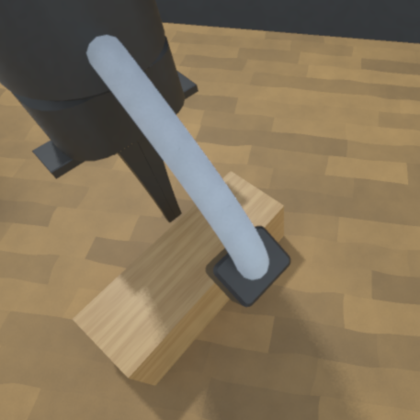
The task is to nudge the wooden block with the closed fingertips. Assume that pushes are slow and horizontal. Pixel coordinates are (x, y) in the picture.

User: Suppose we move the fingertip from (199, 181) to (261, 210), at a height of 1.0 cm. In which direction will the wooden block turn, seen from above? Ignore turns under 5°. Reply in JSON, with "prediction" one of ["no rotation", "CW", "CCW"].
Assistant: {"prediction": "CW"}
